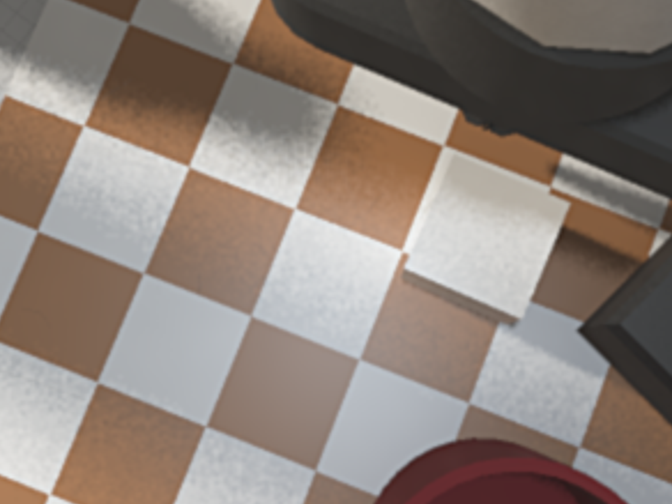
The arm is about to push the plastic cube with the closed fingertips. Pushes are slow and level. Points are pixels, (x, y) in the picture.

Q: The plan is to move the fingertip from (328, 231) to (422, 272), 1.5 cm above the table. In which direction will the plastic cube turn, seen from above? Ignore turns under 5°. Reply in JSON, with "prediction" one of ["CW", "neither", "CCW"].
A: {"prediction": "CCW"}
